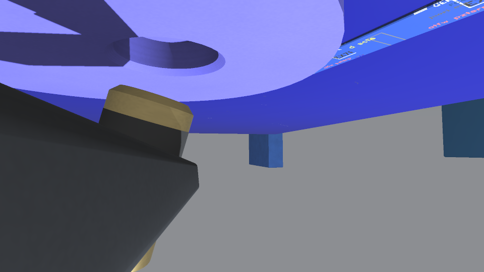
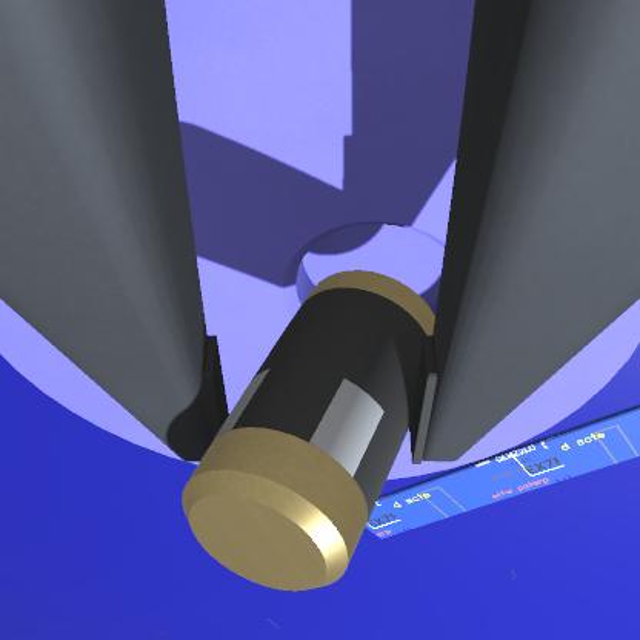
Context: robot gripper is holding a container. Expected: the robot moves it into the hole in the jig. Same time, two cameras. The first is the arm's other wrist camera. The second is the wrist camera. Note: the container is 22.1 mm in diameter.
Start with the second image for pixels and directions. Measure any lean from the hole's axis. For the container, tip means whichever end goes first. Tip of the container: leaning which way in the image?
Right
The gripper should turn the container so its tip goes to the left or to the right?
So the tip goes to the left.
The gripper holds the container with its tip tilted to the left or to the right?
The tip is tilted to the right.
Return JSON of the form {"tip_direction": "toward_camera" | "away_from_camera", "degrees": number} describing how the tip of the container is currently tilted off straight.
{"tip_direction": "away_from_camera", "degrees": 5}
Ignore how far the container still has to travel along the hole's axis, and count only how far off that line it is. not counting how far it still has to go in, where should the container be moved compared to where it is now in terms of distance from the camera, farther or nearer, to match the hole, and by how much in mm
farther, 4.9 mm
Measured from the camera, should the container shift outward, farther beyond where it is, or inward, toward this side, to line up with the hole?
Outward
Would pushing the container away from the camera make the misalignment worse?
No
